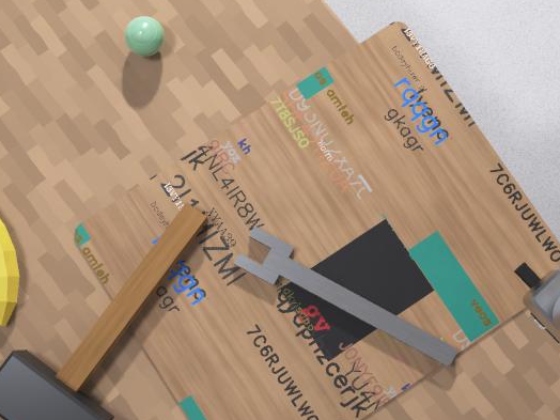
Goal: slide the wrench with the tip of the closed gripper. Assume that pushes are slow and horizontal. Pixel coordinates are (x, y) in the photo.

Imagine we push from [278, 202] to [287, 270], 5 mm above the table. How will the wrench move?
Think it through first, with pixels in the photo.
In the photo, it goes mostly down.
The center of mass is at [338, 295].
The push's line passes left of the center of mass.
Pushing down, left of the center of mass, turns it counterclockwise.
Answer: It slides, and turns counterclockwise by about 15° (seen from above).
